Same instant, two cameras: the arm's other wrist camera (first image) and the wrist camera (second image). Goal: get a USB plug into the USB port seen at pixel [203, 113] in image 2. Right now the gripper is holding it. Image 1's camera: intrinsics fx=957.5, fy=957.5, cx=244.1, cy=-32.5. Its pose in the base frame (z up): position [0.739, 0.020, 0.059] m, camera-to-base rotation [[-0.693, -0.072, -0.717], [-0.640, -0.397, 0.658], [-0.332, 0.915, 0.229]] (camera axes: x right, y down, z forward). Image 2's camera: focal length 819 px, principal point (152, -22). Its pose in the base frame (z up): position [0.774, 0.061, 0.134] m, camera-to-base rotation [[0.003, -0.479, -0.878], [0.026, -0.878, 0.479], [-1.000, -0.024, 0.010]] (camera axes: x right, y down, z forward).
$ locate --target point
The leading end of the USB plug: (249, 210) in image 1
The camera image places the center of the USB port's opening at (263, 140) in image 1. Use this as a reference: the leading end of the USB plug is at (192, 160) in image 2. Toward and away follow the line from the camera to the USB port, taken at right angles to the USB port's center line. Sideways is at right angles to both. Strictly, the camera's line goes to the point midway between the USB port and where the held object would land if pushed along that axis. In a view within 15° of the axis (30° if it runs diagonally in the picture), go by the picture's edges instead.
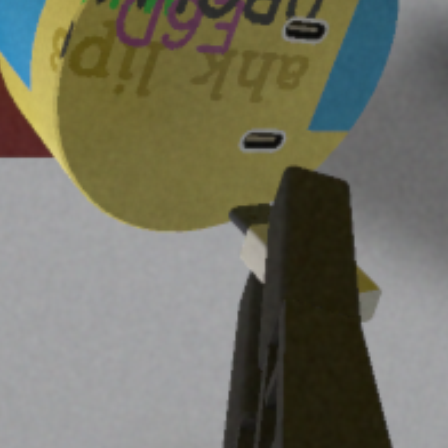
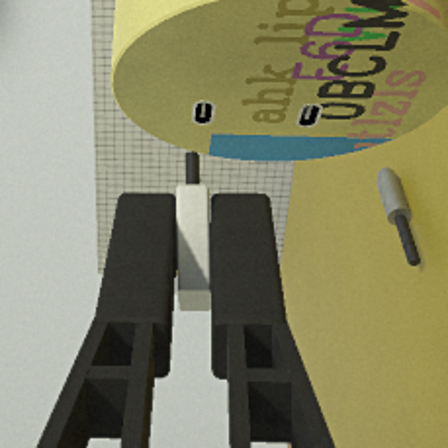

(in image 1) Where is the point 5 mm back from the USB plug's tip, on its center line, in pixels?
(266, 229)
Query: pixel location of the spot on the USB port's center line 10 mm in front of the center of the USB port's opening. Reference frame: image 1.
(295, 171)
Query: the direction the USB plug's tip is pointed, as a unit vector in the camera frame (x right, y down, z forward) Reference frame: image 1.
[-0.54, -0.37, 0.75]
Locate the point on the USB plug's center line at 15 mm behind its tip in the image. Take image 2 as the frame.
(193, 242)
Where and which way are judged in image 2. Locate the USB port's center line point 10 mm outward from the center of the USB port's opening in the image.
(204, 158)
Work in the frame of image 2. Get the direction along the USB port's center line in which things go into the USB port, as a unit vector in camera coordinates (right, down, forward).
[0.03, -0.80, 0.60]
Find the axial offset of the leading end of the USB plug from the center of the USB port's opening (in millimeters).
16.6
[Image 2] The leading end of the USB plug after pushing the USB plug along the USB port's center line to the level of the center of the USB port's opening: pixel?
(192, 80)
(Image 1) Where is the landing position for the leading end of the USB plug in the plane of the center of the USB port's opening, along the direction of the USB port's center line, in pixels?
(196, 154)
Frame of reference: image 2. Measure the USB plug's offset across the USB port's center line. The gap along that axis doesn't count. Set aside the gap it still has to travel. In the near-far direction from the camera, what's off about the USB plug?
It's too near the camera.
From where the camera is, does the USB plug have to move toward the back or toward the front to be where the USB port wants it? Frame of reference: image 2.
back
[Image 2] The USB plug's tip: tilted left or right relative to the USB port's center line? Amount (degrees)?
1° left
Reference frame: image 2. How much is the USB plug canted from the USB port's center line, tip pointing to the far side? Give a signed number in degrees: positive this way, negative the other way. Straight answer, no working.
0
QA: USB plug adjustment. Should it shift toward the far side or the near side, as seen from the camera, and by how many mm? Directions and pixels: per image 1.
Far side, 9.8 mm
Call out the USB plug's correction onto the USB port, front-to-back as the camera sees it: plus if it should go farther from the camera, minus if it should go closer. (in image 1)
+9.8 mm
